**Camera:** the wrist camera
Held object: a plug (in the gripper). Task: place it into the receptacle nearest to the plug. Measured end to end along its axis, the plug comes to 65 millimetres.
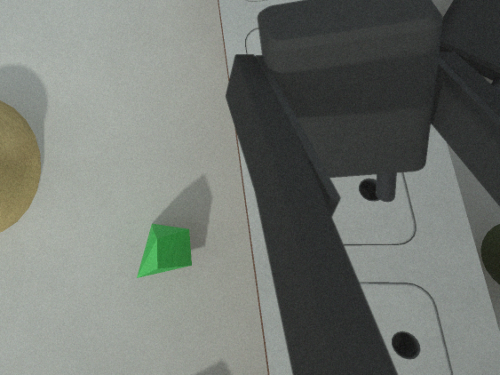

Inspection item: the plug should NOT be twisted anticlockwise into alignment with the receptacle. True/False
True
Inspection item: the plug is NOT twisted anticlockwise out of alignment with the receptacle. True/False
False
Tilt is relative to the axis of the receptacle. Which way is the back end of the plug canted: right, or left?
It's canted left.
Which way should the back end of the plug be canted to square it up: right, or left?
It should be canted right.
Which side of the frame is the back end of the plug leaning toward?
Left
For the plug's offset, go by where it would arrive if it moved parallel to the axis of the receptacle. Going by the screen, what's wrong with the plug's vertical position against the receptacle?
It's low
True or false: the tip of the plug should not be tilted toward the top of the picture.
False
